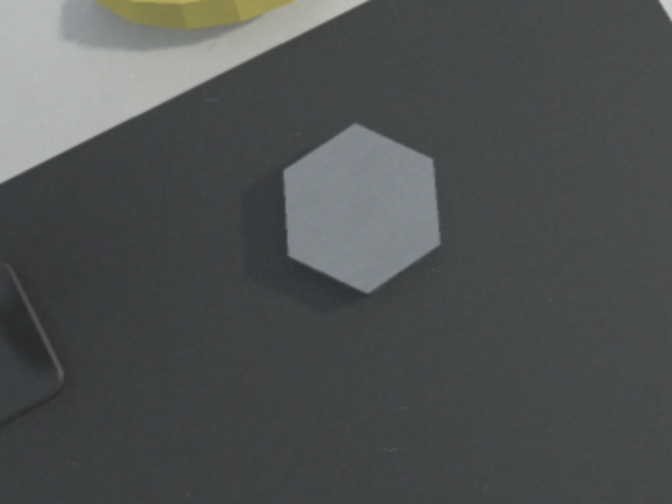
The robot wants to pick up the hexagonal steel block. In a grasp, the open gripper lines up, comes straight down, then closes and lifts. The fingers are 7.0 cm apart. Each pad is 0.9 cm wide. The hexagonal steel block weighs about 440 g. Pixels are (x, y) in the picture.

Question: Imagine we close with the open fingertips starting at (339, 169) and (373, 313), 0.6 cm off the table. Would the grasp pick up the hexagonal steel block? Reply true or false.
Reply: false
